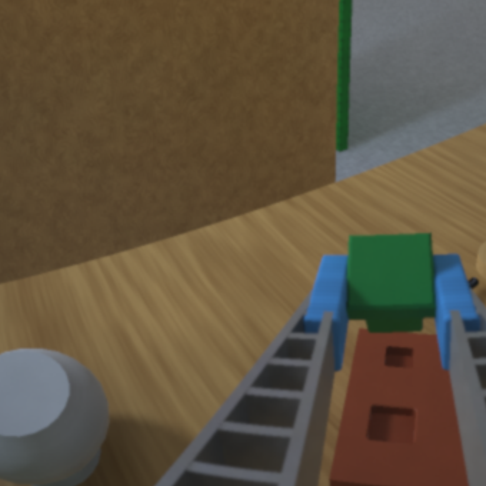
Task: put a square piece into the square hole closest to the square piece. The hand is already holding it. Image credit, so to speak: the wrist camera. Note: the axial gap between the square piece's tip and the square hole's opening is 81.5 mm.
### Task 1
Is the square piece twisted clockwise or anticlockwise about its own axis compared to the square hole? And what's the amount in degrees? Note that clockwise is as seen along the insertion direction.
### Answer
Anticlockwise, 6°

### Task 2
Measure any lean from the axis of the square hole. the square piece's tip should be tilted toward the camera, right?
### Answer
yes

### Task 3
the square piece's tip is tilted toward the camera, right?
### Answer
no

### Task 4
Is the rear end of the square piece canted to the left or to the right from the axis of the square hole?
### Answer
Left

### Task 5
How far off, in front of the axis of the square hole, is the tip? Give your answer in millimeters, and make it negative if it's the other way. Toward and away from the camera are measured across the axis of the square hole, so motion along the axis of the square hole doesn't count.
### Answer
6

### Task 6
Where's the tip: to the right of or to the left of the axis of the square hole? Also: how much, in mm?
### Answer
Left, 3 mm
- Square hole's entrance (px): [392, 423]
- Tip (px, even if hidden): [394, 309]
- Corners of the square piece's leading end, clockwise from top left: [370, 288], [418, 287], [420, 330], [370, 331]
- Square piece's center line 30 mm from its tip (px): [390, 270]
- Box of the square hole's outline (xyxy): [366, 404, 416, 443]
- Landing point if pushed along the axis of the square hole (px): [384, 433]
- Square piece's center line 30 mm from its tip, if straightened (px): [400, 241]
